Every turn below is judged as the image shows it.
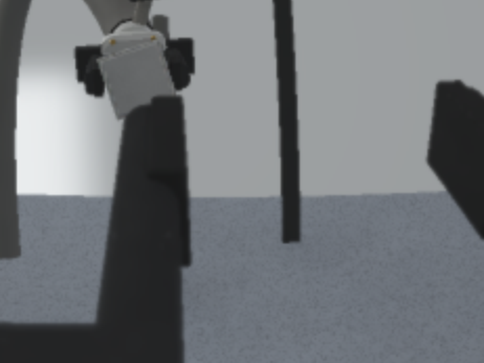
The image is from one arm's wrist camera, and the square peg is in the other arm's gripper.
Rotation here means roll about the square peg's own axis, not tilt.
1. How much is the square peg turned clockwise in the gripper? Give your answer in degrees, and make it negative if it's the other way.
-14
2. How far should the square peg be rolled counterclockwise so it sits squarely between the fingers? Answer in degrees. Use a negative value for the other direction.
-14
